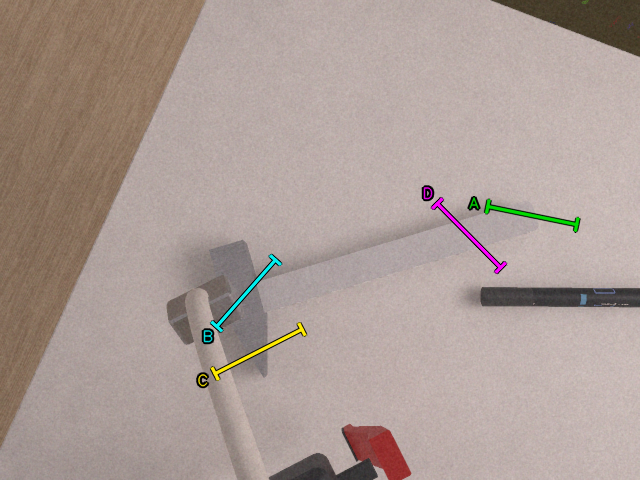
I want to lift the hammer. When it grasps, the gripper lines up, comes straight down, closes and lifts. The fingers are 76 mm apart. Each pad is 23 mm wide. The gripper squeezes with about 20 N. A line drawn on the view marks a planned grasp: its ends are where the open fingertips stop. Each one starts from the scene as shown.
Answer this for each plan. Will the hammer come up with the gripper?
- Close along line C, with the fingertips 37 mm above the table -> No
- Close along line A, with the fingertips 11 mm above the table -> No
